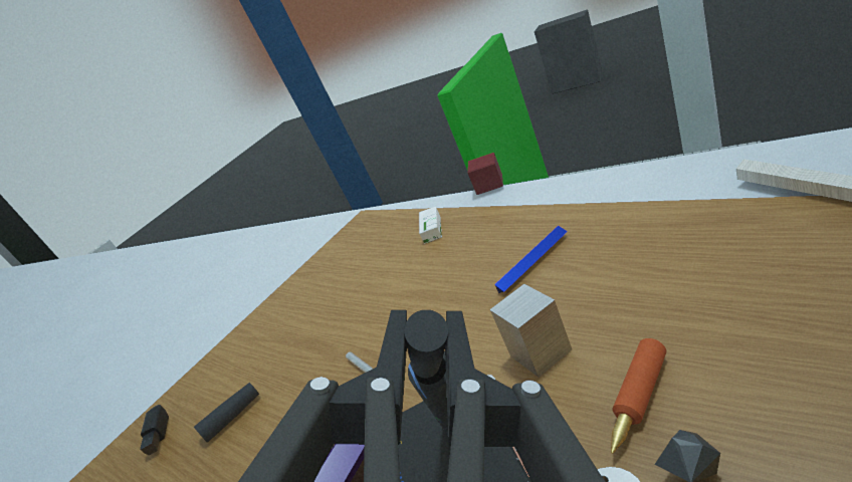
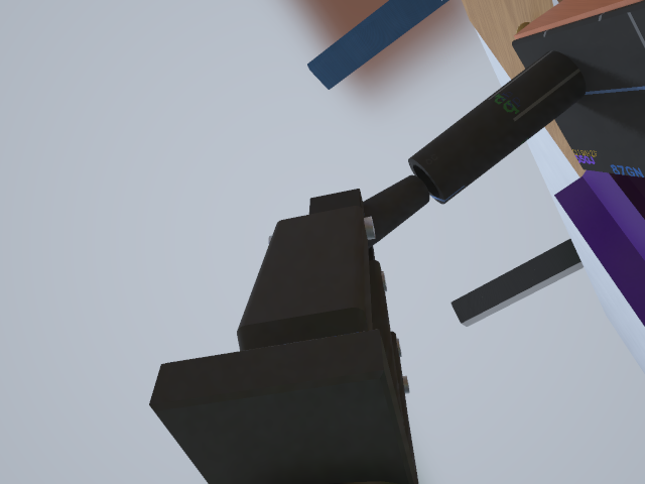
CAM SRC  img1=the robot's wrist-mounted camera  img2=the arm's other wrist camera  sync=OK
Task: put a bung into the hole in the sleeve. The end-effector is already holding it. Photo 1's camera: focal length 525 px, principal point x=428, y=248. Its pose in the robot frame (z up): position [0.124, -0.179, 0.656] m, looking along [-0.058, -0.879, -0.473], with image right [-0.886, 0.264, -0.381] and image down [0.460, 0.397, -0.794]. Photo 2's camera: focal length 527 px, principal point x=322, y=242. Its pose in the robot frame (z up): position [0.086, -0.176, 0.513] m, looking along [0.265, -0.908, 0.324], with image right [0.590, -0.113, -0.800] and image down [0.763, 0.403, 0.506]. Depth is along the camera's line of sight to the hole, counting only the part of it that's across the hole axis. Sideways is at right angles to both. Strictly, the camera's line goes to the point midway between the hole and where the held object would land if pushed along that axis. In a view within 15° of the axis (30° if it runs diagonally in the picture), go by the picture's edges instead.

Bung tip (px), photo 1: x=425, y=364
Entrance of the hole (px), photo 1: x=430, y=368
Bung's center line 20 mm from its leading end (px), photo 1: x=426, y=348
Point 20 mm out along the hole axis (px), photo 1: x=414, y=341
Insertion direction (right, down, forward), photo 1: [0.27, 0.62, 0.74]
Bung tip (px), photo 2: x=417, y=189
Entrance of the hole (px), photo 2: x=426, y=181
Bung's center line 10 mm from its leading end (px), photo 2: x=393, y=206
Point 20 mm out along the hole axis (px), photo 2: x=373, y=222
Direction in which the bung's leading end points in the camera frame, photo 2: [0.78, -0.51, 0.35]
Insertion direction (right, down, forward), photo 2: [0.79, -0.61, -0.01]
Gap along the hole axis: 0.34 cm
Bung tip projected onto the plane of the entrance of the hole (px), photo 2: x=426, y=182
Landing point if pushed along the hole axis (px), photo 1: x=428, y=368
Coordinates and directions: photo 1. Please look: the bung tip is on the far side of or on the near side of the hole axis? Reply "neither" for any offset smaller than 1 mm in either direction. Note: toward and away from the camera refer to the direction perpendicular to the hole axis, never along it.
neither
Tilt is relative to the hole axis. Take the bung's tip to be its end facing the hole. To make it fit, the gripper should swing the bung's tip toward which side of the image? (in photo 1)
Right
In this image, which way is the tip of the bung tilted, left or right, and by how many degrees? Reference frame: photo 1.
Left, 7.7 degrees
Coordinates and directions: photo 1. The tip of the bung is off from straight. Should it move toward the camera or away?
toward
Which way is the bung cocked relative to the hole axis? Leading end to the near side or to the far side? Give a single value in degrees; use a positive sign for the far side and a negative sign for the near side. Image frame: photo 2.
20.8
